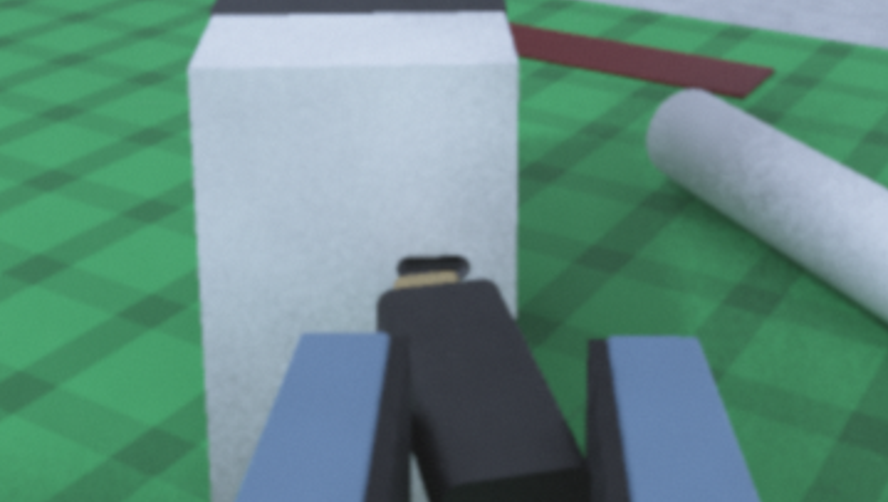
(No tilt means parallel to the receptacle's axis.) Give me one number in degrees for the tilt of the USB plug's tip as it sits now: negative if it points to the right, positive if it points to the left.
+10°

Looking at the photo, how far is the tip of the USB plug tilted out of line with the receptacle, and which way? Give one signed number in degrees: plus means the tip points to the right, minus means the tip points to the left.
-10°

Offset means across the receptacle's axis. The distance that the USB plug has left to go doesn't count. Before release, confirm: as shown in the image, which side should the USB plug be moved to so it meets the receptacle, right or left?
Right

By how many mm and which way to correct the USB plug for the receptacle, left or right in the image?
1.0 mm right
